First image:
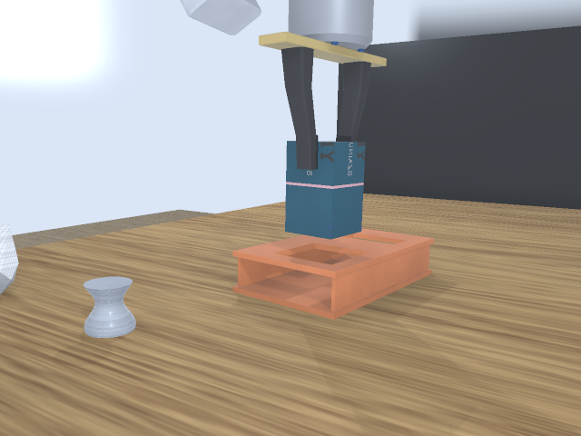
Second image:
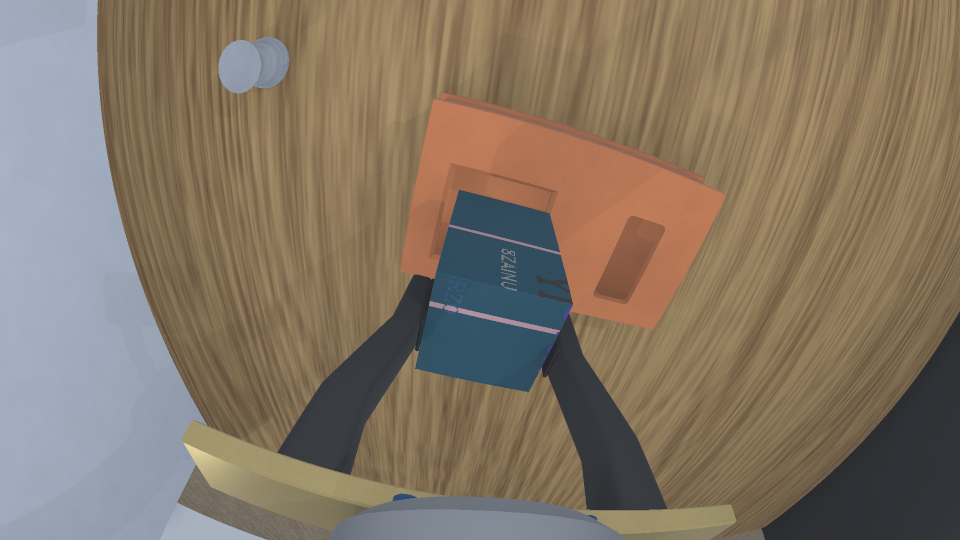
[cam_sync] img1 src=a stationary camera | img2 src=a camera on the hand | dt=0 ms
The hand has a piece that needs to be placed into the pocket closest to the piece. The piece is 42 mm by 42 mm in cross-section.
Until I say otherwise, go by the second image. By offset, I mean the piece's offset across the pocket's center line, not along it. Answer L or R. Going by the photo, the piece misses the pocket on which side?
R
